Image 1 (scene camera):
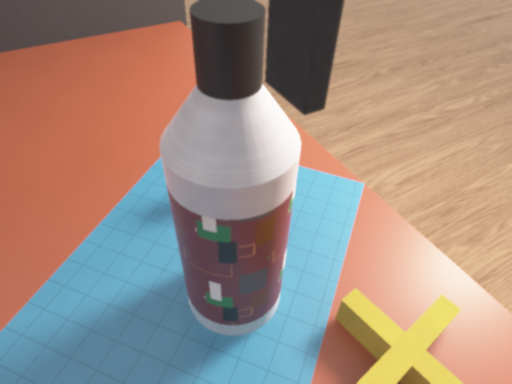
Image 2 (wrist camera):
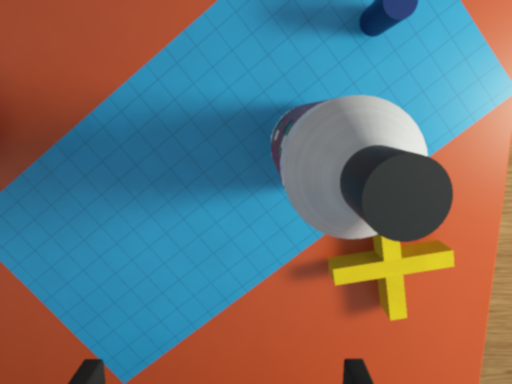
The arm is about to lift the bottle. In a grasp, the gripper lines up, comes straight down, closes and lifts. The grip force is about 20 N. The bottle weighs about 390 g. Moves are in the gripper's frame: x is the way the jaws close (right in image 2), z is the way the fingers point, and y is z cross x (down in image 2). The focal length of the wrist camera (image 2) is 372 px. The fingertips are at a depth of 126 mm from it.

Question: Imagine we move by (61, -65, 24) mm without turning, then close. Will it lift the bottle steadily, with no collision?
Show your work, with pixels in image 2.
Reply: Open fingertips: (284, 181) and (502, 181)
Their height above the table: 176 mm
Way in: clear.
The fingers overlap it by 23 mm from their tips.
Width at the pads: 28 mm
Once gripped, the pads press on it head-on.
Weight: about 390 g
Center of mass: (330, 155), 2 mm horizontally from the middle of where it's gripped
The pads can hold that.
Answer: Yes

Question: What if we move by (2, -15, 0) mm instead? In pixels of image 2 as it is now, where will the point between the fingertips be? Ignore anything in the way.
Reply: (228, 341)
